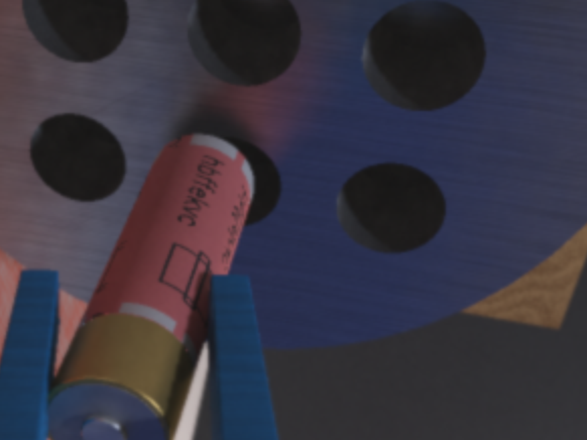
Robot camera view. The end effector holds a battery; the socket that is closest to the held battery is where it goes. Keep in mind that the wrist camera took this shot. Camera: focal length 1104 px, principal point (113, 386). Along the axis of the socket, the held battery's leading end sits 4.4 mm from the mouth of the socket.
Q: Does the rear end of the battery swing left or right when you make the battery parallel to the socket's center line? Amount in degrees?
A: left, 1°

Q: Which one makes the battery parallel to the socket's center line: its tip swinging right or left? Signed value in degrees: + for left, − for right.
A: -1

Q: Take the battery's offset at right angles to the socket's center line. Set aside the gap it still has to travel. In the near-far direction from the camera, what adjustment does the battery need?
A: Move it farther from the camera.

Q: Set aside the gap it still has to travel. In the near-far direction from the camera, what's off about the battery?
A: It's too near the camera.

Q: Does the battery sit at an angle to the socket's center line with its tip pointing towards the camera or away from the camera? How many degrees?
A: away, 2°

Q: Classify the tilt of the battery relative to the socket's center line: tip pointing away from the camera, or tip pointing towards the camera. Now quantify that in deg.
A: away, 2°

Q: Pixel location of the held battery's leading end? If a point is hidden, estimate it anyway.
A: (202, 180)

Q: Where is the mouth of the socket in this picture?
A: (229, 183)

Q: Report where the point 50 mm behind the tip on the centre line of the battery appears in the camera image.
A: (132, 359)

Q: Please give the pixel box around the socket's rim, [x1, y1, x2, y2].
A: [179, 137, 281, 226]

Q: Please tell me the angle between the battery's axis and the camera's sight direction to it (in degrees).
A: 33°

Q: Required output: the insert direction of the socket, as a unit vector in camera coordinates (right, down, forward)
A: [0.27, -0.66, 0.70]

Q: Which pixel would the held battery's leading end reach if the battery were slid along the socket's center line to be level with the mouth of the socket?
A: (207, 166)

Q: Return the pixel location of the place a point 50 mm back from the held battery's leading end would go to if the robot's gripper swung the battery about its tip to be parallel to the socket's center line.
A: (126, 365)
